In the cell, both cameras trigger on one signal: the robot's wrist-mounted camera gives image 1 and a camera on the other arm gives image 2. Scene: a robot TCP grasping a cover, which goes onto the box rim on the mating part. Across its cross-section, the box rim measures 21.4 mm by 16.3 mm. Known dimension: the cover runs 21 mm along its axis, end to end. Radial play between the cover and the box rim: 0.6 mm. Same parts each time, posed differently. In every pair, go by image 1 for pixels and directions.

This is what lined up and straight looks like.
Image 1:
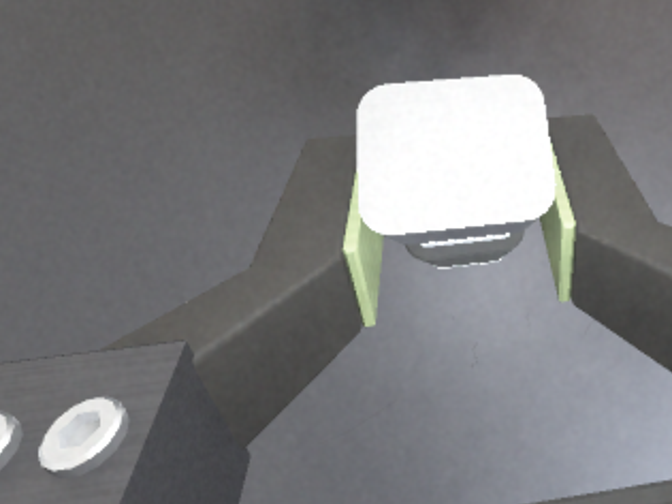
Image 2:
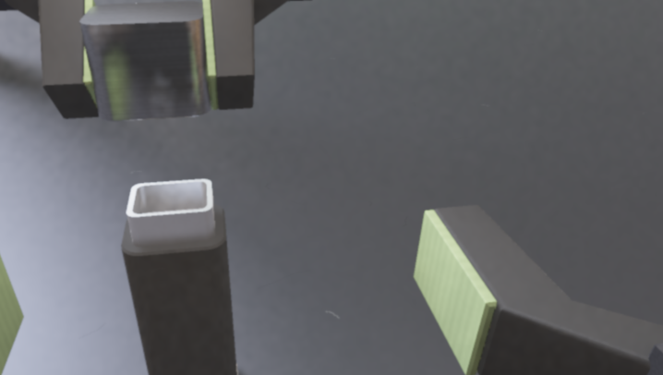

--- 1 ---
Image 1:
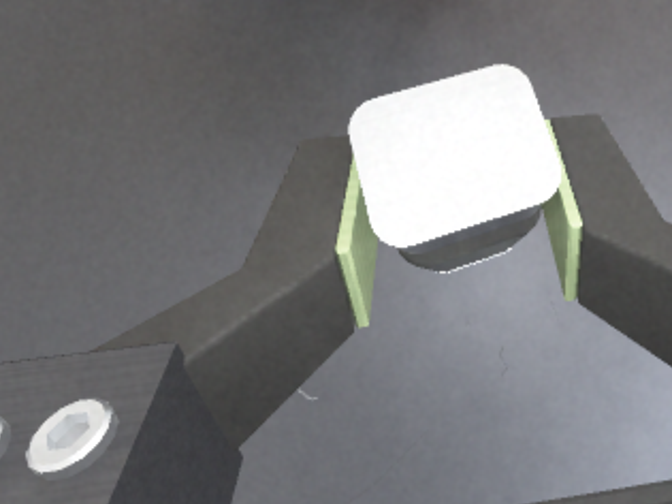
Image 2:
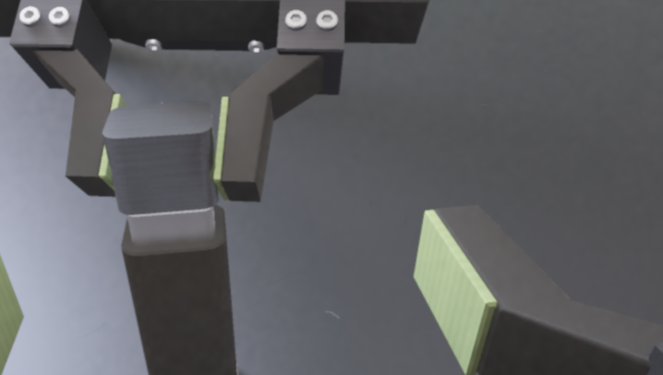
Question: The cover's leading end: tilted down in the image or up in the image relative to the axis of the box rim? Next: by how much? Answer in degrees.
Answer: 0°
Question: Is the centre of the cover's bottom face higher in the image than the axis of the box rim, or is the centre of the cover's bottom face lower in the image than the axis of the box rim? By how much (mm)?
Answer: Higher, 0.4 mm
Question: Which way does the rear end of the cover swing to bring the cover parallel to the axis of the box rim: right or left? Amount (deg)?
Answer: 0°
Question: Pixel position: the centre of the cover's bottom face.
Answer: (458, 178)
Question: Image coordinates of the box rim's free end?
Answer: (459, 182)
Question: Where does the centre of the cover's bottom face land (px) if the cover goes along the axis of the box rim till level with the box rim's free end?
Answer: (458, 180)

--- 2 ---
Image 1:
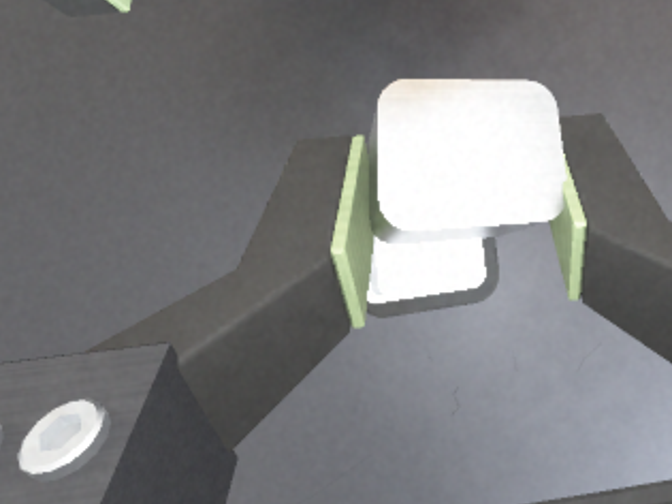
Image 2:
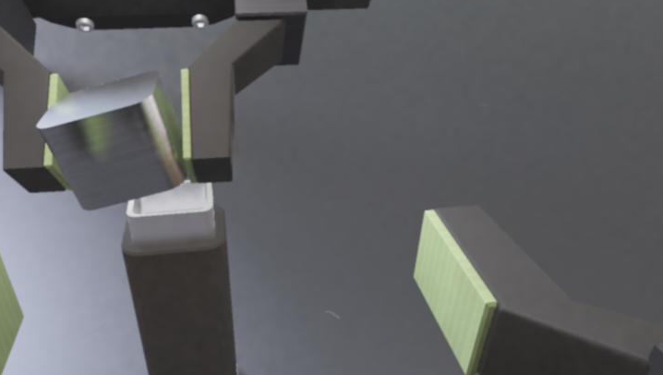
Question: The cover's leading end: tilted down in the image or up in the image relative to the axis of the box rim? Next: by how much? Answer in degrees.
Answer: Down, 1°
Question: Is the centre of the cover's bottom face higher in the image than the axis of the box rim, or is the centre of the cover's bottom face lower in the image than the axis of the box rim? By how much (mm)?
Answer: Higher, 10.2 mm
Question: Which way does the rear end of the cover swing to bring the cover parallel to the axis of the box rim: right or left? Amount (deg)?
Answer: Left, 13°
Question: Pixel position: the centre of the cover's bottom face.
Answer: (445, 179)
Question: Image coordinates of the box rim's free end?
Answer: (421, 247)
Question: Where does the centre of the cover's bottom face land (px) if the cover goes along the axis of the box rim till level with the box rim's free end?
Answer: (448, 190)

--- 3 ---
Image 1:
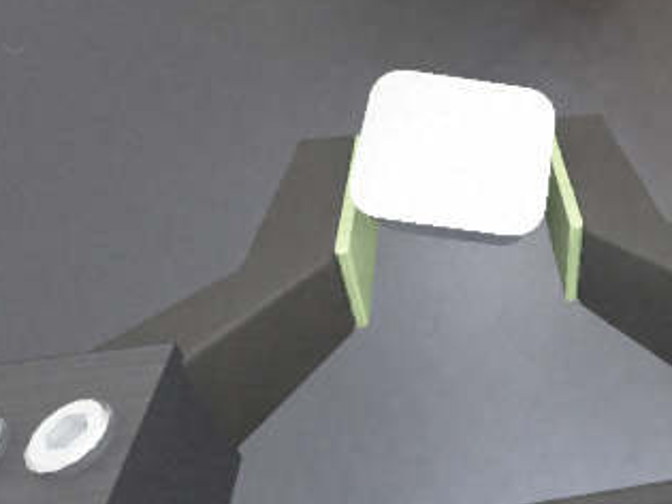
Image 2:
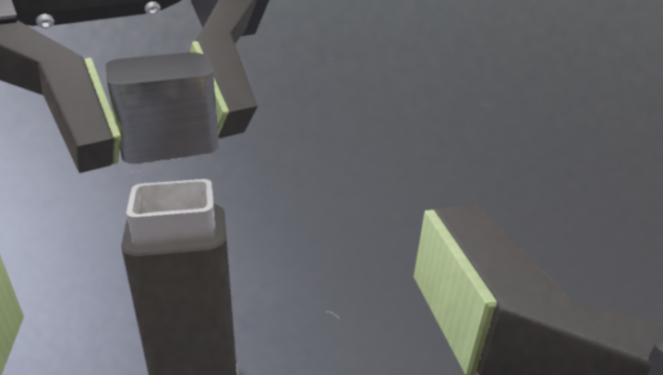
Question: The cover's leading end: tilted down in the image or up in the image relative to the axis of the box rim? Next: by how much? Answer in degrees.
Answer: 0°
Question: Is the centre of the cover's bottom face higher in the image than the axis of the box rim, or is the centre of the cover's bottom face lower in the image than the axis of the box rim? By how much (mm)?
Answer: Lower, 8.7 mm
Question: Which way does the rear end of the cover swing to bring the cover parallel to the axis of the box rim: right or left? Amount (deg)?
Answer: 0°
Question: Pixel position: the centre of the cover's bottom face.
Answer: (459, 178)
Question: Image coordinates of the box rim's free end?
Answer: (478, 143)
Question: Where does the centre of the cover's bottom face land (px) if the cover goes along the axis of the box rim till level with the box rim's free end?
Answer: (460, 188)

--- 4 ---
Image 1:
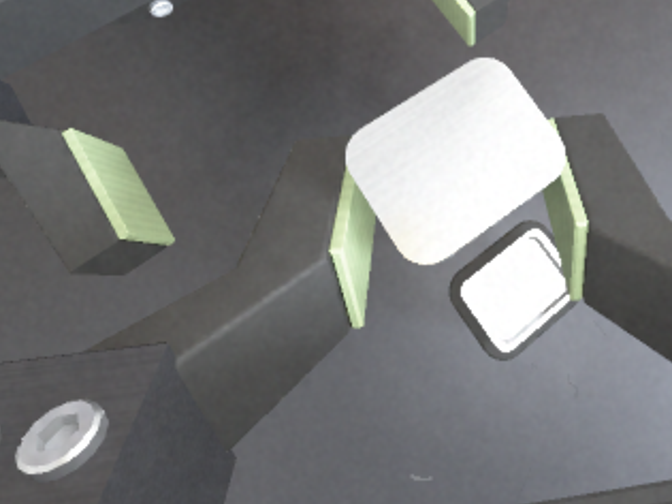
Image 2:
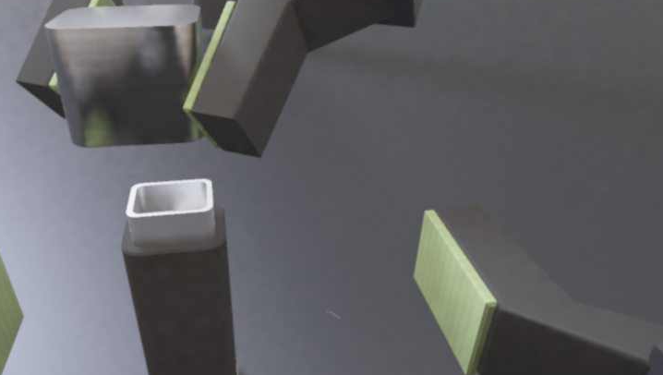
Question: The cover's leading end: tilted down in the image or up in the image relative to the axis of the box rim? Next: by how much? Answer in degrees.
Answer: Up, 2°
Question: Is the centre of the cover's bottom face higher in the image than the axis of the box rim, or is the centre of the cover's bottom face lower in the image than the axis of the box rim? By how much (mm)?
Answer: Higher, 17.7 mm
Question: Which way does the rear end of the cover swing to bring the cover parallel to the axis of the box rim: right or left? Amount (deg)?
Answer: Left, 1°
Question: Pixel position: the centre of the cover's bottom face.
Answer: (458, 177)
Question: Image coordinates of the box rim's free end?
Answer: (521, 288)
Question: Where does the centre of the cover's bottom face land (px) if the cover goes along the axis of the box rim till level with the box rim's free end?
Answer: (461, 202)

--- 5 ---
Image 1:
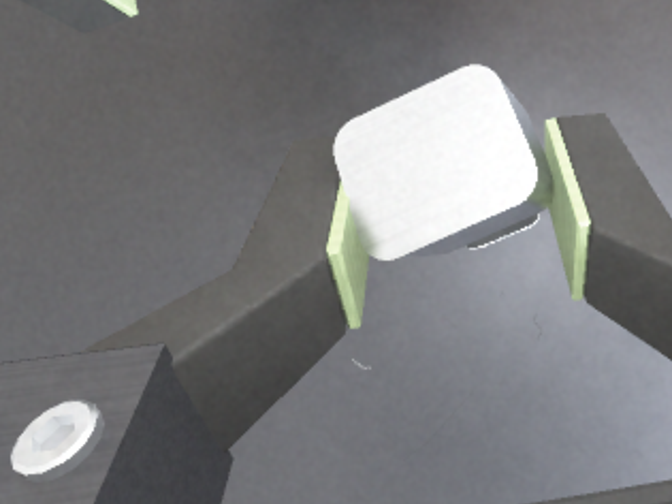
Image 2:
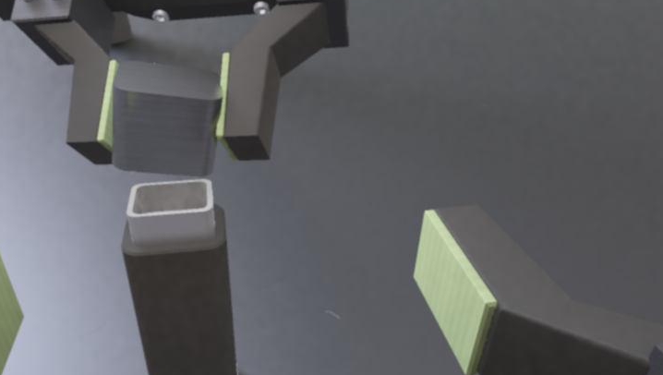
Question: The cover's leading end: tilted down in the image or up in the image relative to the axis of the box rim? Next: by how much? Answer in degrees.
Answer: Up, 2°
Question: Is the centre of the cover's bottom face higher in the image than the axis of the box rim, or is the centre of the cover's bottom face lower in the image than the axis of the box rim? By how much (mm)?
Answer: Lower, 4.1 mm
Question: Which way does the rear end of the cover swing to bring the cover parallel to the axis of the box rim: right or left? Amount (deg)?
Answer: Right, 10°
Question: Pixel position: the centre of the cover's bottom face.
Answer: (473, 176)
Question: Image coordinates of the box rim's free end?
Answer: (467, 162)
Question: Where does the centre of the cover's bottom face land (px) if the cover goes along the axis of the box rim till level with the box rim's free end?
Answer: (478, 184)
